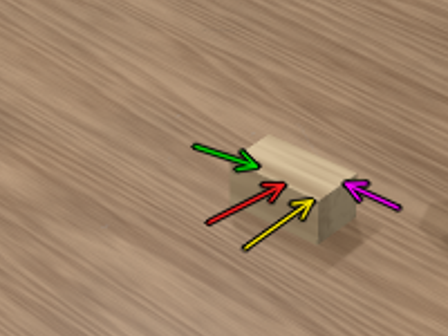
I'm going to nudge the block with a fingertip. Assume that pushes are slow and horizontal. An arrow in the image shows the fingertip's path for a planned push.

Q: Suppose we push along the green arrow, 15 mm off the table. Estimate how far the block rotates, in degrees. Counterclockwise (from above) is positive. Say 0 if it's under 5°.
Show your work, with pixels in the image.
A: The push goes from (195, 146) to (256, 166).
In the image, it goes mostly right.
The center of mass is at (292, 188). Projected to the push's height, it's at (292, 177).
The push's line passes through the center of mass.
Pushing right, through the center of mass, slides it with almost no turn.
Answer: 0
